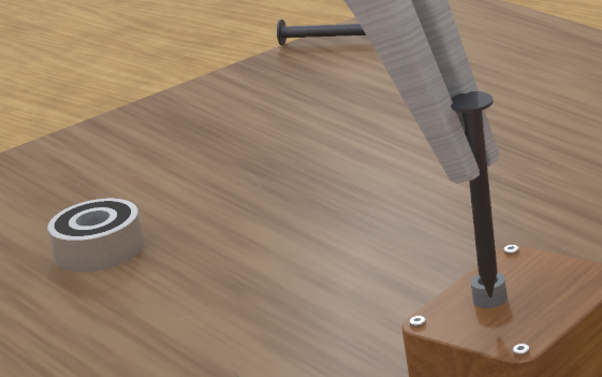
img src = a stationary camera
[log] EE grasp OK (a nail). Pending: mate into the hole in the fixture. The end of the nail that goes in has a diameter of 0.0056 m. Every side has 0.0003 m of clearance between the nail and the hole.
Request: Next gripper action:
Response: Move the nail 10.5 mm away from the viewer. Then guide it straight in.
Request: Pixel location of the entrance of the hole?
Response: (487, 280)
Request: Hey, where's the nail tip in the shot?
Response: (490, 296)
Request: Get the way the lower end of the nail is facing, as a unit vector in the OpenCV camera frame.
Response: [0.08, 0.92, 0.38]
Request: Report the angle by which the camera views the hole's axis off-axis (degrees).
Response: 62
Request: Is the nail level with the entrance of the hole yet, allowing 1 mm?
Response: Yes
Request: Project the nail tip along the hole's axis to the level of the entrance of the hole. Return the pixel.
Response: (490, 297)
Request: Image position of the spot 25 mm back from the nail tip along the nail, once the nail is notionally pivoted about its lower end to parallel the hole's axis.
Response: (480, 221)
